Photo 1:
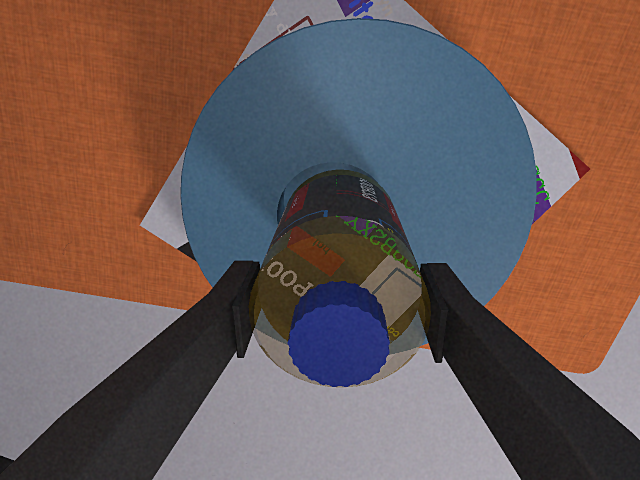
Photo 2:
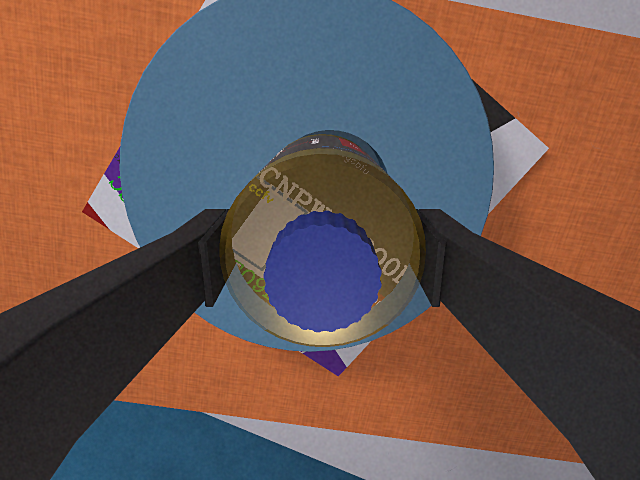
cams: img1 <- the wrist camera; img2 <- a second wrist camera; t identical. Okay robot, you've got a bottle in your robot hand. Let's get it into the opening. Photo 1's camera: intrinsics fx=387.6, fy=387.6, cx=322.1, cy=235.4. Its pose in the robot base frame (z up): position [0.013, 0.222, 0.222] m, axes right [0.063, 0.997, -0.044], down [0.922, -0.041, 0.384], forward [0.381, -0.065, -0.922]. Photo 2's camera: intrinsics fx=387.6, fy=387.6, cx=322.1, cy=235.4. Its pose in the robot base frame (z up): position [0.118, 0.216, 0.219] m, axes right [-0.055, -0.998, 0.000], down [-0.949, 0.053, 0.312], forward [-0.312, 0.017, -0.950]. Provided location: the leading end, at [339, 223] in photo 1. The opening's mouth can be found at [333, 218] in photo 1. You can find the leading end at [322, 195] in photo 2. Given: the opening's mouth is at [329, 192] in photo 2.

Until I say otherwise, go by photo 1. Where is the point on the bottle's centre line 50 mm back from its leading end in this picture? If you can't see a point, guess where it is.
[339, 271]
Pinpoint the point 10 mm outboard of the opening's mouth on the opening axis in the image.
[332, 225]
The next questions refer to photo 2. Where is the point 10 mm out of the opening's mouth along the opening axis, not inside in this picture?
[330, 196]
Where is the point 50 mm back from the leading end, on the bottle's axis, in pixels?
[322, 226]
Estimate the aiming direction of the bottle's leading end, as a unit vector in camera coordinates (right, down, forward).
[0.00, -0.31, 0.95]
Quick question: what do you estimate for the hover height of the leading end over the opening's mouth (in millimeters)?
6.7 mm
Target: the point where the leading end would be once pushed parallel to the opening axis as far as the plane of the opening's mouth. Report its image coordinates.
[322, 191]
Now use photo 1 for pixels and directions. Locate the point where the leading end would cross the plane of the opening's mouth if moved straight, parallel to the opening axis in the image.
[339, 218]
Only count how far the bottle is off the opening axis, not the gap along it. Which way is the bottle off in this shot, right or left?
It's off to the right.
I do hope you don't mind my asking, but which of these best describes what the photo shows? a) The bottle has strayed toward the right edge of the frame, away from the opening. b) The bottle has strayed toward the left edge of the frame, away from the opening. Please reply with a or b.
a
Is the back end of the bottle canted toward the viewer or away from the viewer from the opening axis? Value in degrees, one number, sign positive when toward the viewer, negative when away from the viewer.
0
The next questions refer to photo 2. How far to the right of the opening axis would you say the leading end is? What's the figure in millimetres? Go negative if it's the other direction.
-3.3
